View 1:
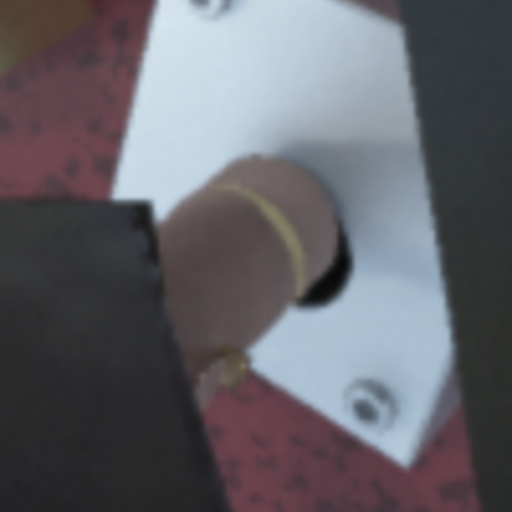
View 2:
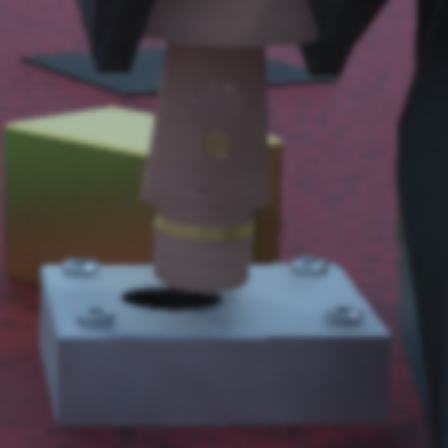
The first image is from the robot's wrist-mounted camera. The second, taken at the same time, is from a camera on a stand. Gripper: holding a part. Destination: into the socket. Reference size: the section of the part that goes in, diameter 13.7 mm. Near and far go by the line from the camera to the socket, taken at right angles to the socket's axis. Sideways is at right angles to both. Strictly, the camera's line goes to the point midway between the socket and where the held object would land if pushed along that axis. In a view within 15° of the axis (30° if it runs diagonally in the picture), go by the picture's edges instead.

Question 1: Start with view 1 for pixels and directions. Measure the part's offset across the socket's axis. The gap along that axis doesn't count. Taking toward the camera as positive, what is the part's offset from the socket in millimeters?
3.5 mm
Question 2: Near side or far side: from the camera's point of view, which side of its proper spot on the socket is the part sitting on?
Near side
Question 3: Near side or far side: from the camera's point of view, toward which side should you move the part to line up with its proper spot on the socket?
Far side
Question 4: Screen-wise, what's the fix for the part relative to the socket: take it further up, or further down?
Take it further down on the screen.
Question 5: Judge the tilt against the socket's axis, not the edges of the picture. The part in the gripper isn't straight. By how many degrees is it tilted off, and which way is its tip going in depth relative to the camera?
3°, tip away from the camera
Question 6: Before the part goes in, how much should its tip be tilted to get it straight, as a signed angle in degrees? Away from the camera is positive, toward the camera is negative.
-3°
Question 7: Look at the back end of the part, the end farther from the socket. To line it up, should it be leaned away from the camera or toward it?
Away
